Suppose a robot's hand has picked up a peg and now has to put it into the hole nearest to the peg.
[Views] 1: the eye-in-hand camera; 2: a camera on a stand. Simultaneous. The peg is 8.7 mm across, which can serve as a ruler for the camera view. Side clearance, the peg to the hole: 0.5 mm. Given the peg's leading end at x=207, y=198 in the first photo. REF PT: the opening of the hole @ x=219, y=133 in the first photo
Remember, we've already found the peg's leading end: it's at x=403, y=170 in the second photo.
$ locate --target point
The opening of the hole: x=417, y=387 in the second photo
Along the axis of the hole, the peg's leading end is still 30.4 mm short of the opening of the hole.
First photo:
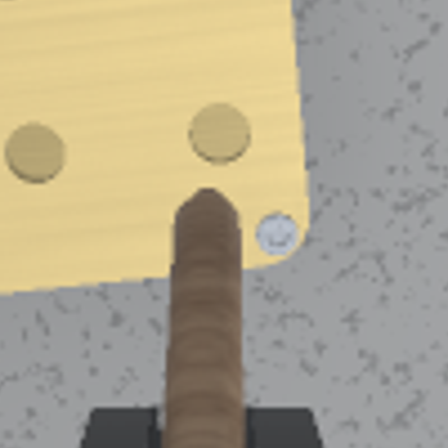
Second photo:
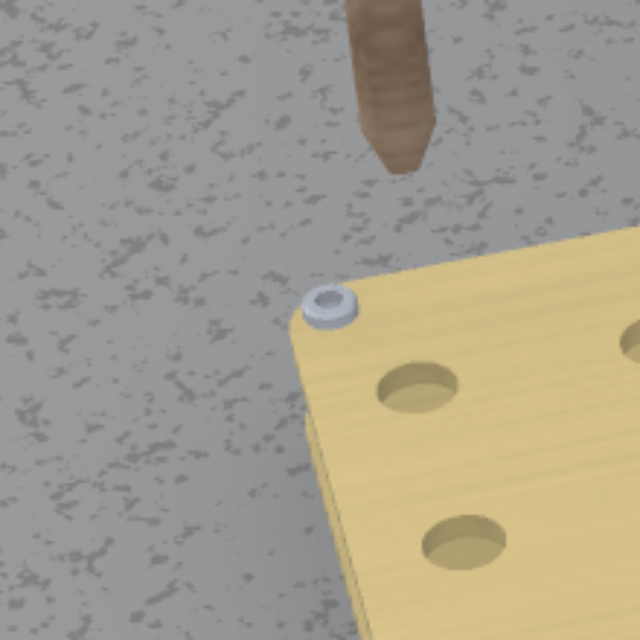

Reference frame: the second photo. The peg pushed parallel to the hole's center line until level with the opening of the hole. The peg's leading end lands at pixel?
x=432, y=376

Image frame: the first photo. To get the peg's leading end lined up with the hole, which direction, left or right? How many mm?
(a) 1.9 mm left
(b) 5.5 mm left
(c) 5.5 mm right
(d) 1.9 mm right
d

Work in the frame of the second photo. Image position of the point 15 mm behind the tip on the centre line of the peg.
x=388, y=42

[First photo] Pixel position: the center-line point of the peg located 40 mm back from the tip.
x=203, y=424

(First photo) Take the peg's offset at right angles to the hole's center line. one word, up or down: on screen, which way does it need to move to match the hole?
up

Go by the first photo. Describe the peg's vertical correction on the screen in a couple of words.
Move it up

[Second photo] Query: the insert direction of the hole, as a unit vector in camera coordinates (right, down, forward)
[0.04, 0.73, 0.68]

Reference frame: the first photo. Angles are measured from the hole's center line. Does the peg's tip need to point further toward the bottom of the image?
Yes

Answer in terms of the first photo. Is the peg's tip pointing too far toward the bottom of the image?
No

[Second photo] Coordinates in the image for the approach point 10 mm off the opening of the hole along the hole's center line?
x=408, y=321

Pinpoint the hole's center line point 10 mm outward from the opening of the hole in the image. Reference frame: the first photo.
x=220, y=148

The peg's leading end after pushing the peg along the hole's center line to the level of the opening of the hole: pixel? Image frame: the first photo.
x=207, y=144

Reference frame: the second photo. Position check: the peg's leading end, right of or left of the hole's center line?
Right
